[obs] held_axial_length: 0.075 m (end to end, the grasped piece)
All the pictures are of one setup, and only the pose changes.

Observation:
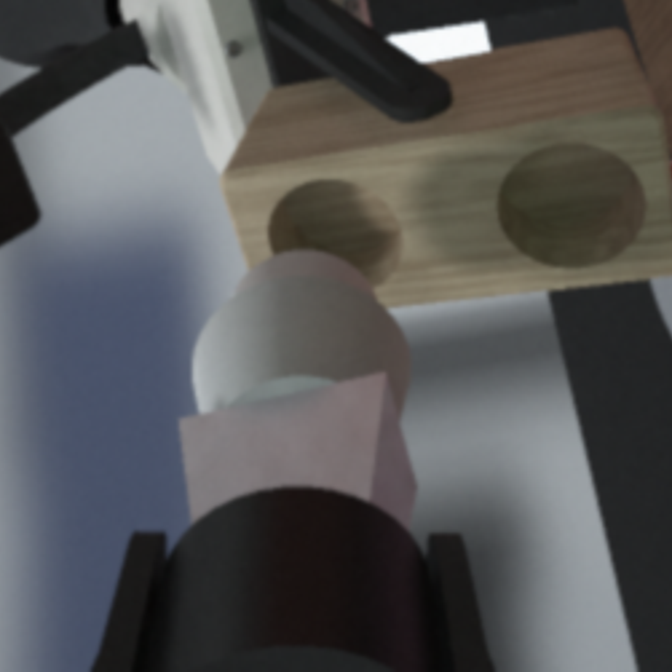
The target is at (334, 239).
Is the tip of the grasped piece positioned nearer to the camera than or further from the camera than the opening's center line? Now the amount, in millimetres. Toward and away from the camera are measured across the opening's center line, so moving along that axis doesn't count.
1 mm nearer
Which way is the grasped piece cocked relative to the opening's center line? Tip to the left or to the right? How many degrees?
9° left

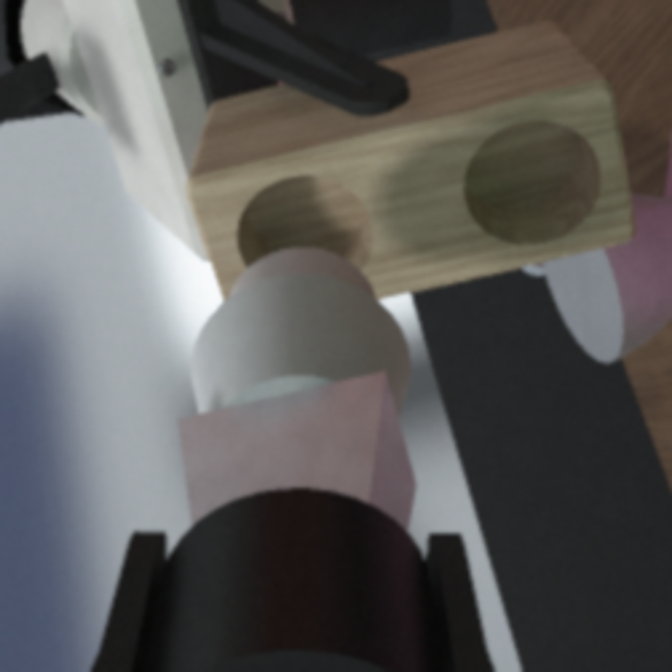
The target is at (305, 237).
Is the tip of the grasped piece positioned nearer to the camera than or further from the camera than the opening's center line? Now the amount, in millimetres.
0 mm
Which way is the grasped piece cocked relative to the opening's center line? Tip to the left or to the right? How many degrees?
0°

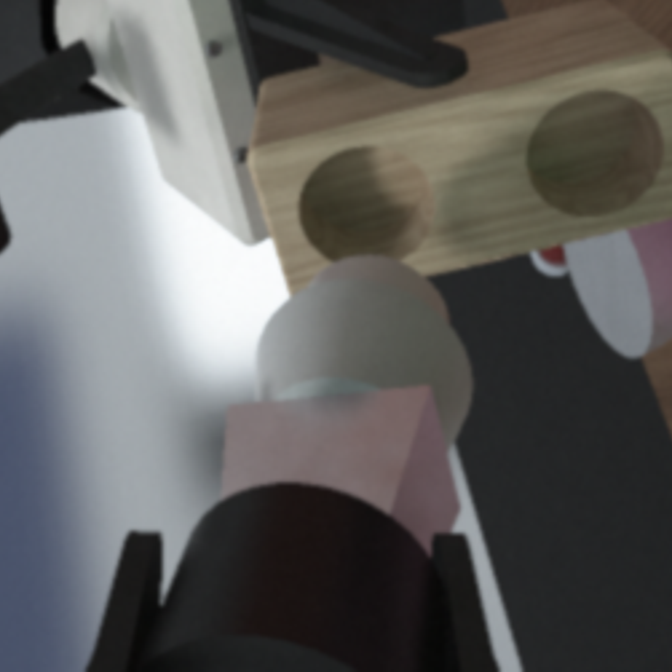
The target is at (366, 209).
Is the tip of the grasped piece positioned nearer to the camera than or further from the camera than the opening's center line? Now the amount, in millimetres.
8 mm further
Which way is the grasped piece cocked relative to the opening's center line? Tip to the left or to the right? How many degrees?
11° right

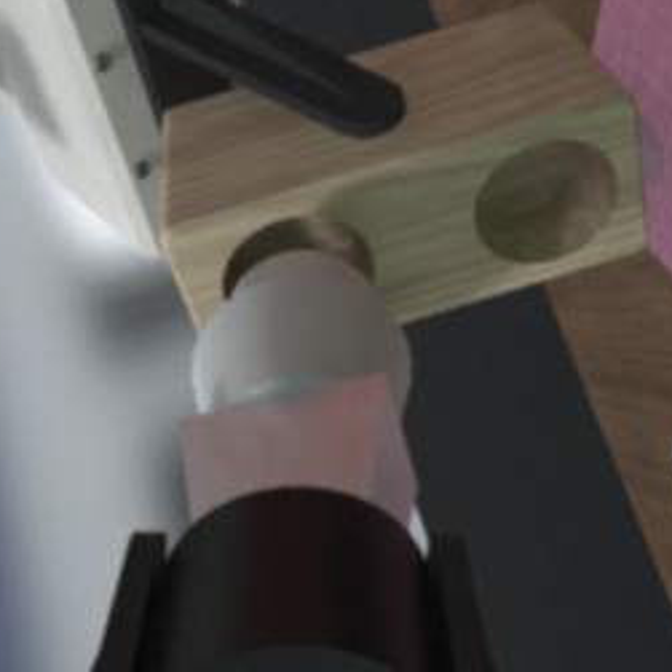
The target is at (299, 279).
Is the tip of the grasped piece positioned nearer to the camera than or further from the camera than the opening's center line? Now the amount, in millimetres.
4 mm further
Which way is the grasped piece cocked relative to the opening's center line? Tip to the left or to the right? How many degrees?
7° right

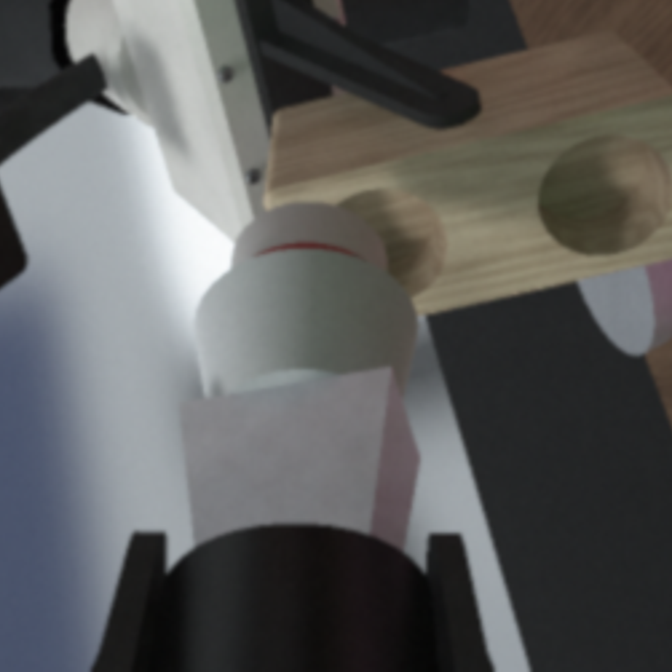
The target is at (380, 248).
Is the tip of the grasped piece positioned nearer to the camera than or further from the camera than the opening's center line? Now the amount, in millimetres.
16 mm nearer
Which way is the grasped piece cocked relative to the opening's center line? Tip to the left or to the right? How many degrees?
2° right

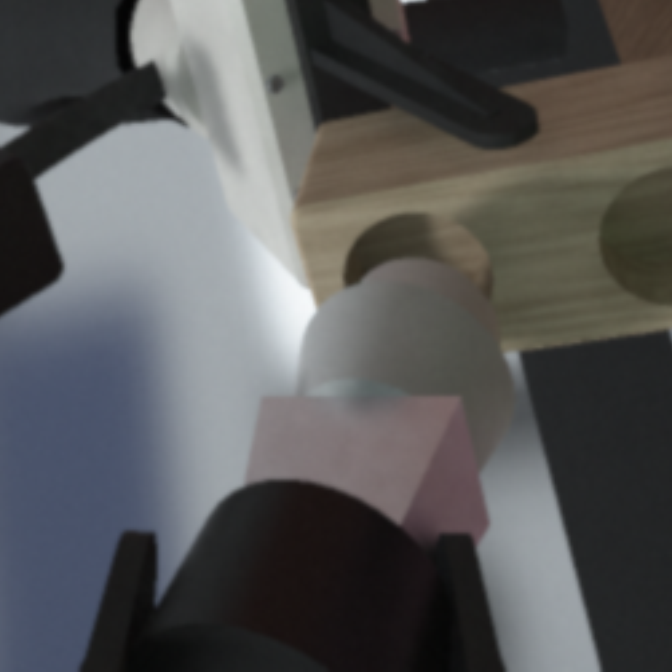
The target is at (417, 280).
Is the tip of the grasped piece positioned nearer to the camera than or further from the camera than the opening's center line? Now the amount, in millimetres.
2 mm further
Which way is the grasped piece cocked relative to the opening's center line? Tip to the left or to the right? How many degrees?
12° right

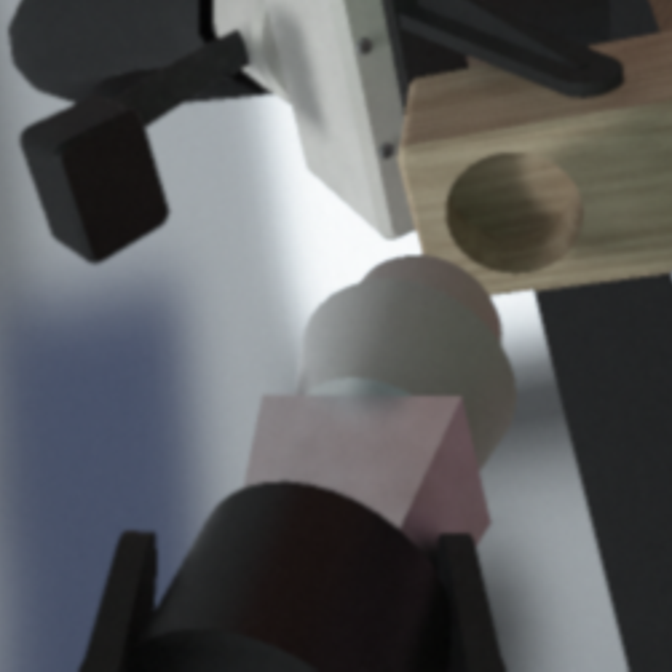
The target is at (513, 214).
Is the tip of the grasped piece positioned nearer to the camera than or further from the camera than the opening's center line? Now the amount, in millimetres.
3 mm further
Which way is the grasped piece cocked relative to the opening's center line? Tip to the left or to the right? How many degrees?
11° right

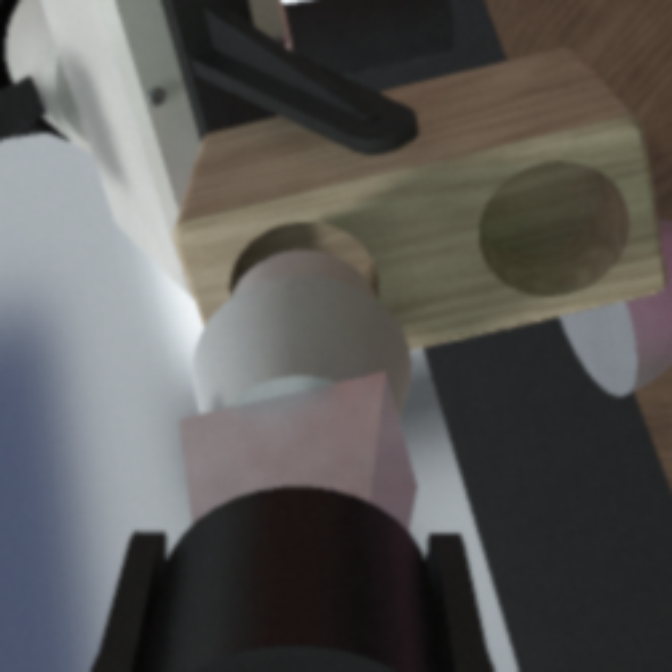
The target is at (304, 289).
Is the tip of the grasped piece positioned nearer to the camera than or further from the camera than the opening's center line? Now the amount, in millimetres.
0 mm
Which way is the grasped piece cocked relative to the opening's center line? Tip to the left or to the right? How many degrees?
0°
